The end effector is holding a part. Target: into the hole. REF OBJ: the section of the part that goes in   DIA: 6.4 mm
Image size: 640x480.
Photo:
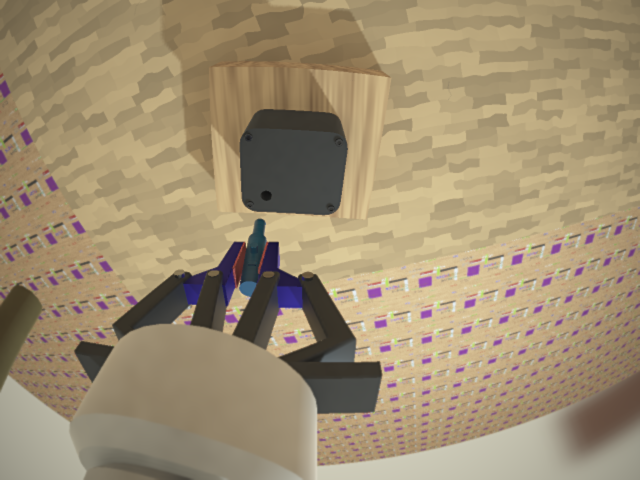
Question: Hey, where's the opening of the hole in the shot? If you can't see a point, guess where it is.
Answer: (266, 195)
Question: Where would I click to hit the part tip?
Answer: (260, 223)
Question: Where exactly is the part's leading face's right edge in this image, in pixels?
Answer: (265, 224)
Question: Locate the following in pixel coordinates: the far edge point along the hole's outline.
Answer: (265, 200)
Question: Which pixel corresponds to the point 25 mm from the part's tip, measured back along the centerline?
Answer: (255, 251)
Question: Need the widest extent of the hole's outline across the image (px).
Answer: 12
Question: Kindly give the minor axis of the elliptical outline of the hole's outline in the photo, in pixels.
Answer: 10
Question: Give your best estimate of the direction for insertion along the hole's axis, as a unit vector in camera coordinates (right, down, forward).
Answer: [-0.02, -0.61, 0.79]
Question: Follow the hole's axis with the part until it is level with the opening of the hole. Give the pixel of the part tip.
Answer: (265, 196)
